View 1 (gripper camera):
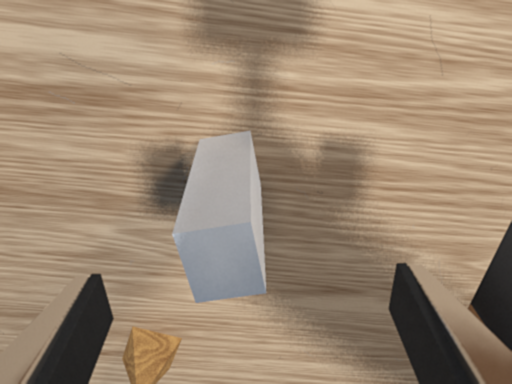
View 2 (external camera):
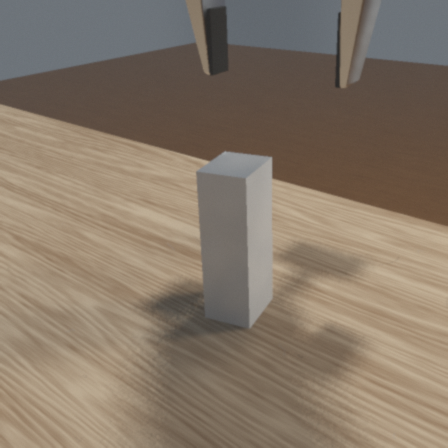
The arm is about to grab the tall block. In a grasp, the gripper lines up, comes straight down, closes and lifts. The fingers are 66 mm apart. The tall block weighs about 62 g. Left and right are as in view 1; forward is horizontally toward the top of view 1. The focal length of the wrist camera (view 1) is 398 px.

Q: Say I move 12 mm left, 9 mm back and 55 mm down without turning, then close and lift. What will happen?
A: It's held firmly, and lifts cleanly.

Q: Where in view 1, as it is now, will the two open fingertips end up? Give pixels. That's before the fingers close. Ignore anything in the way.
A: [126, 207] and [307, 200]

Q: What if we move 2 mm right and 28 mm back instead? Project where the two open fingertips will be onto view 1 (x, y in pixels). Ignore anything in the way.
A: [135, 373] and [381, 365]
